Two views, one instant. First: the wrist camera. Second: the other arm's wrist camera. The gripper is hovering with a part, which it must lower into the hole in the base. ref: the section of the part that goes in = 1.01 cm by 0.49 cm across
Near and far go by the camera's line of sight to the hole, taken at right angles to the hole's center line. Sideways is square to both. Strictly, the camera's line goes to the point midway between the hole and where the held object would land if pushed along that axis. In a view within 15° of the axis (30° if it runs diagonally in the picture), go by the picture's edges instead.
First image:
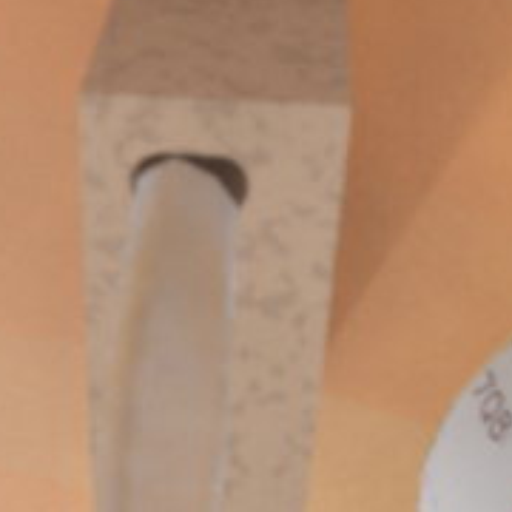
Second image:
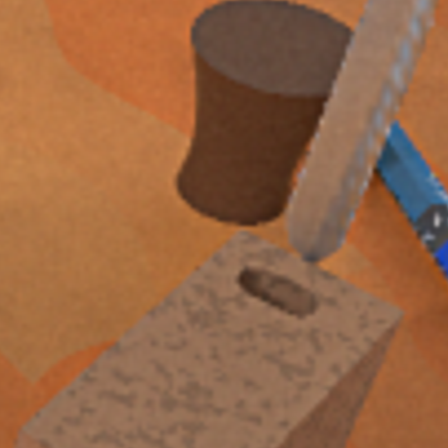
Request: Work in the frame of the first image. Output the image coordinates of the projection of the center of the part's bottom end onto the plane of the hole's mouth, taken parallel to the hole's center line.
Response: (194, 151)

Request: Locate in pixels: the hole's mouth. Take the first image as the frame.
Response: (189, 185)

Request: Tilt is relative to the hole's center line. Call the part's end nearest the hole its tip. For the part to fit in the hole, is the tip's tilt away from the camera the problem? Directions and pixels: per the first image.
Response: No

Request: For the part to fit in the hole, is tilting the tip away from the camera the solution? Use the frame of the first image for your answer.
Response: Yes

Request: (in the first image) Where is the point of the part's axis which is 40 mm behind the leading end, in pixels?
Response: (160, 465)

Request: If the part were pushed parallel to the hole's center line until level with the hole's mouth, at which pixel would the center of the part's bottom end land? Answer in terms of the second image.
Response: (293, 280)

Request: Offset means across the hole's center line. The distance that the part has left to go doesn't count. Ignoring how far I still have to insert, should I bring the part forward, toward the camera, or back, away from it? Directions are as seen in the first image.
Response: I should bring it back.

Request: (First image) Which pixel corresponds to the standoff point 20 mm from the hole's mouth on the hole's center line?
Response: (170, 290)

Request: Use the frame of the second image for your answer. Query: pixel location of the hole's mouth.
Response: (277, 291)

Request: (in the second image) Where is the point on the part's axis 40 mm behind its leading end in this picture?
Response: (394, 26)

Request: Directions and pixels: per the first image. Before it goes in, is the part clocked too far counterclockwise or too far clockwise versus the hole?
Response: clockwise

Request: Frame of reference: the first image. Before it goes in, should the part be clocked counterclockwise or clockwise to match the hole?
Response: counterclockwise

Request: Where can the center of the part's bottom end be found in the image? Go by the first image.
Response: (189, 179)

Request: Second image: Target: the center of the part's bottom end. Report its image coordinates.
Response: (305, 249)

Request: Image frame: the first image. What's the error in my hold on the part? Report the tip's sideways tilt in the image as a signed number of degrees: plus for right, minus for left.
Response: -2°

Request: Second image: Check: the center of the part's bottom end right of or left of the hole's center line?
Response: right

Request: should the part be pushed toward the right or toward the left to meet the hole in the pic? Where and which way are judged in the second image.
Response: toward the left
